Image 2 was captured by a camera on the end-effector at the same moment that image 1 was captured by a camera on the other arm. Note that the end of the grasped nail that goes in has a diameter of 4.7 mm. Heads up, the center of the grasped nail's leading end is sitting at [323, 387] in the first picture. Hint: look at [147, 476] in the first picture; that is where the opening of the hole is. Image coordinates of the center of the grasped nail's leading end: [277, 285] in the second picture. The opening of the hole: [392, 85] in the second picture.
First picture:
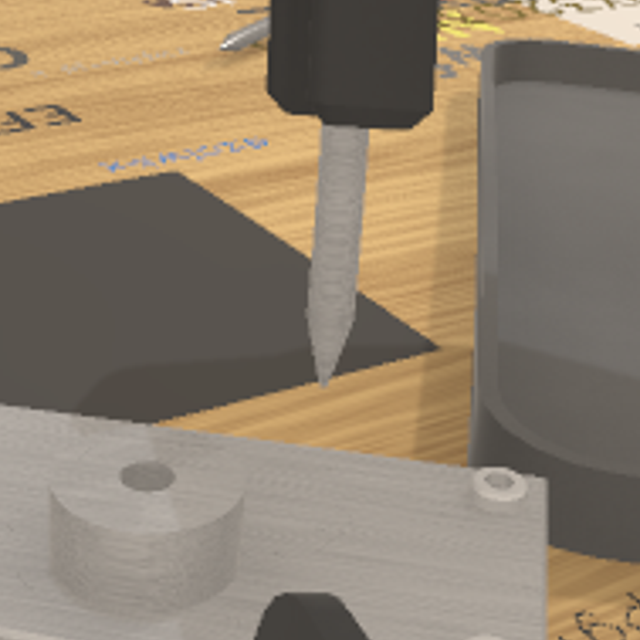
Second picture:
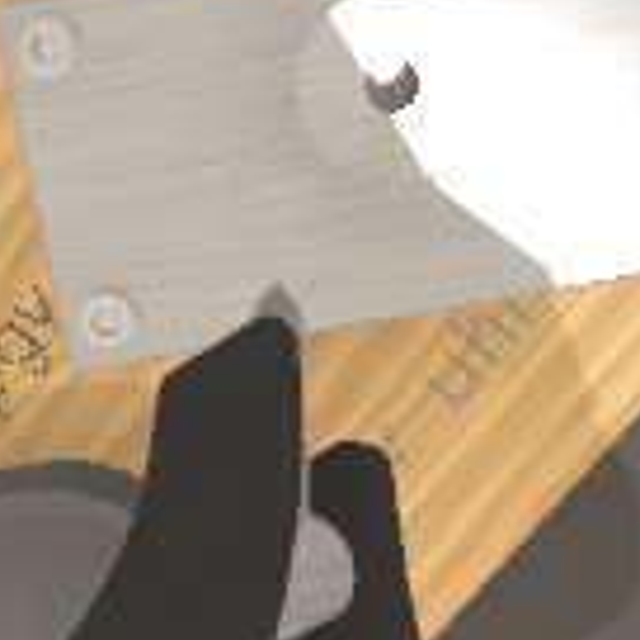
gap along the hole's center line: 2.4 mm
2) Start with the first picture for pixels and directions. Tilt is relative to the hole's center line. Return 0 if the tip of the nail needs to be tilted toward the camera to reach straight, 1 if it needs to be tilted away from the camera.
1
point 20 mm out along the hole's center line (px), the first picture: [150, 278]
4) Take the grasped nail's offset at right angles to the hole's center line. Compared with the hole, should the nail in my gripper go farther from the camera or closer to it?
It should go closer to the camera.
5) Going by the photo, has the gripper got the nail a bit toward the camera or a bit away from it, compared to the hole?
A bit away from the camera, 14.4 mm.
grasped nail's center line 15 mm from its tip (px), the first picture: [337, 237]
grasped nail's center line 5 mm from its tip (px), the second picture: [277, 307]
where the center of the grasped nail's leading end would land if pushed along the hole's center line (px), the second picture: [278, 281]
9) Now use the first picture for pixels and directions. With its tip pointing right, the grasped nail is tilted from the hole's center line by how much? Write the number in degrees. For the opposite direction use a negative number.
-2.2
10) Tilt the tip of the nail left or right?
Right
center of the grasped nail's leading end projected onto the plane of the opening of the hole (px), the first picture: [321, 408]
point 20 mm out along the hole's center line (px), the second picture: [401, 92]
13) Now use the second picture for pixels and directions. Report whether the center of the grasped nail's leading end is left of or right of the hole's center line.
left
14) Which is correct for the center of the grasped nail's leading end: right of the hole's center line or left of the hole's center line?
left
